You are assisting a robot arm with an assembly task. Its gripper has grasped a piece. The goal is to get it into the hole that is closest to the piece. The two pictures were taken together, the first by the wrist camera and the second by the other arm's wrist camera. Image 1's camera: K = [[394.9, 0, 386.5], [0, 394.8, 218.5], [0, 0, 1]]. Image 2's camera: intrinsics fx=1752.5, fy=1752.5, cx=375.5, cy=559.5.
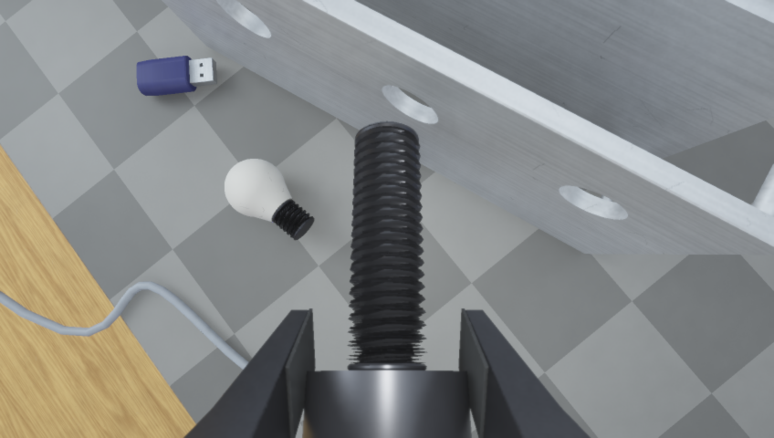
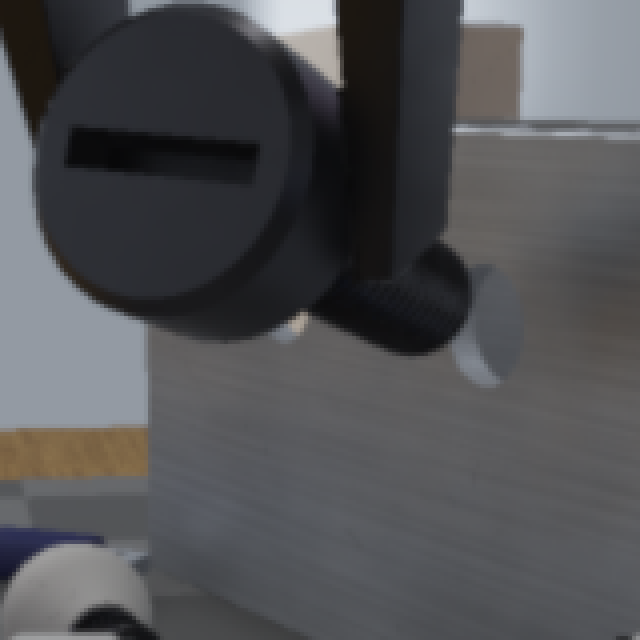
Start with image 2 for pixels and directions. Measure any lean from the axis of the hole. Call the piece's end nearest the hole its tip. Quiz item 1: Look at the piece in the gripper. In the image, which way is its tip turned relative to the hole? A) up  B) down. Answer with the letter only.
B

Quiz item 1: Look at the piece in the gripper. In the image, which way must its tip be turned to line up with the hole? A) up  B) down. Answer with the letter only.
A

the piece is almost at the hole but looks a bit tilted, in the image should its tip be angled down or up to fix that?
its tip should be angled up.

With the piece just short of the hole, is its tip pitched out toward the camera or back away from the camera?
Back away from the camera

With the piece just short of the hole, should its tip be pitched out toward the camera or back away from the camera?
Out toward the camera

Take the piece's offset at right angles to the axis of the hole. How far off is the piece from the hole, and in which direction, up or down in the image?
4.9 mm up

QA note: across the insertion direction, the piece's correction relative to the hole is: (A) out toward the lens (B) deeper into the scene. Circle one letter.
B

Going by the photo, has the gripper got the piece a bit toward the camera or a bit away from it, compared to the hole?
A bit toward the camera, 0.7 mm.
